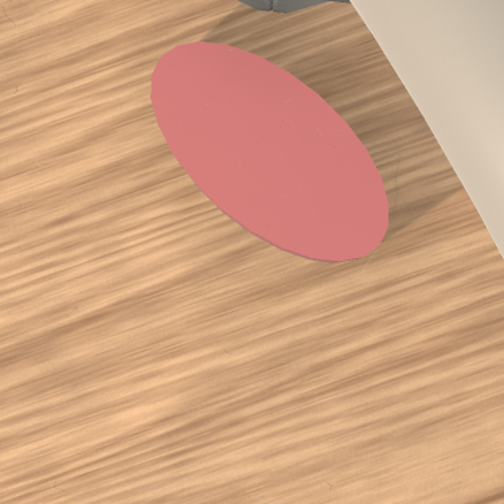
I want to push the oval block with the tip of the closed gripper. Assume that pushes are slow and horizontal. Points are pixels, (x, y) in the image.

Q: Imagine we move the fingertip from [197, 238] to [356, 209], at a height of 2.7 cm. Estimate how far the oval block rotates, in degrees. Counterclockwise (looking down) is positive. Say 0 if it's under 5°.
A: 33
